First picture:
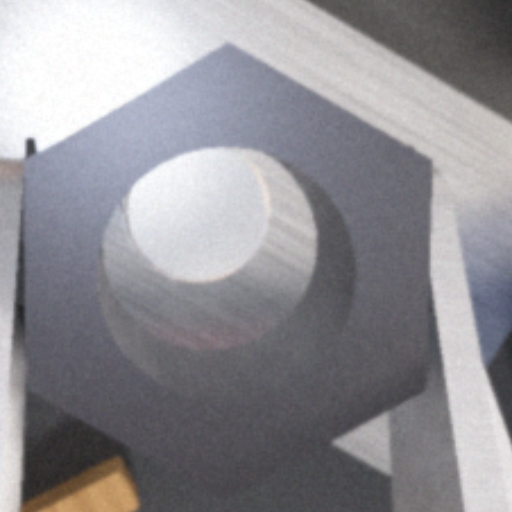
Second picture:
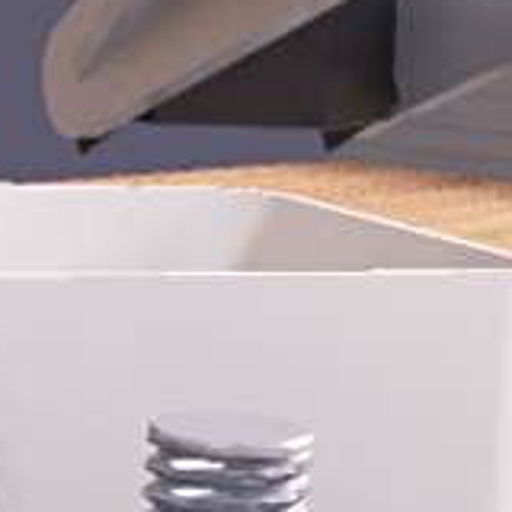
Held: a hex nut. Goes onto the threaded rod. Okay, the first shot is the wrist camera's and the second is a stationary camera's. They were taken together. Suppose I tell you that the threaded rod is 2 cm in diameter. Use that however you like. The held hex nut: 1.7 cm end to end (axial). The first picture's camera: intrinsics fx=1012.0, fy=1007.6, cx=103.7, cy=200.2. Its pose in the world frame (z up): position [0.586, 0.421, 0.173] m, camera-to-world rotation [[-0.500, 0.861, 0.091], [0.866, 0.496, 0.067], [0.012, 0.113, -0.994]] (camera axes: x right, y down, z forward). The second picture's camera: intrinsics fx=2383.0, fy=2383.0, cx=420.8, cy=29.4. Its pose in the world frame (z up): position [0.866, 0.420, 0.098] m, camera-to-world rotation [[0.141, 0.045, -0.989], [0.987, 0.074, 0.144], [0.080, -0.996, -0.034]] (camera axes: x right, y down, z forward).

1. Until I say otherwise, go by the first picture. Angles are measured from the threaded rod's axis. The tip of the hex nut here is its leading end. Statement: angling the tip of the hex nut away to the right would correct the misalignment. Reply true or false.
false
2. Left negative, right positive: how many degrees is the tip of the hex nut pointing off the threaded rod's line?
2°
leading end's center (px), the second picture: [231, 115]
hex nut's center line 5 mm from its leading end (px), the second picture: [233, 71]
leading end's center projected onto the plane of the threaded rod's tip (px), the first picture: [177, 202]
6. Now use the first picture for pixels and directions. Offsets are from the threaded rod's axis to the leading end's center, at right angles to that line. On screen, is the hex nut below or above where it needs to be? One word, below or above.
above
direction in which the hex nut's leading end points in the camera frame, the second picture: [-0.04, 1.00, 0.05]
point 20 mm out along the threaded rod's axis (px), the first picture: [215, 233]
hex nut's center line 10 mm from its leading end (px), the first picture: [218, 262]
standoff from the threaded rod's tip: 35.9 mm
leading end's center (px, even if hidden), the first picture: [209, 245]
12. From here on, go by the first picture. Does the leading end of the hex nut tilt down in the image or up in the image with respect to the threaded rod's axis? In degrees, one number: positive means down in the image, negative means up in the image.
1
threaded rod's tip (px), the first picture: [197, 211]
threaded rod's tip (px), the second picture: [231, 426]
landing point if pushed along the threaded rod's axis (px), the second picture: [207, 426]
